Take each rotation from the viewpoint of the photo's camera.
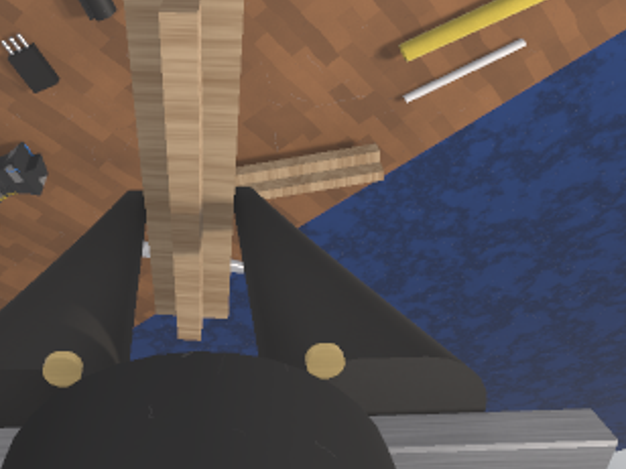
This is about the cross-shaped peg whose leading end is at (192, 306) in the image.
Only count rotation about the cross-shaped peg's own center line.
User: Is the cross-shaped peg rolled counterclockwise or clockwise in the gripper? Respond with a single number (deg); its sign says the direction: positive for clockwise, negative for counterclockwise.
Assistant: 6
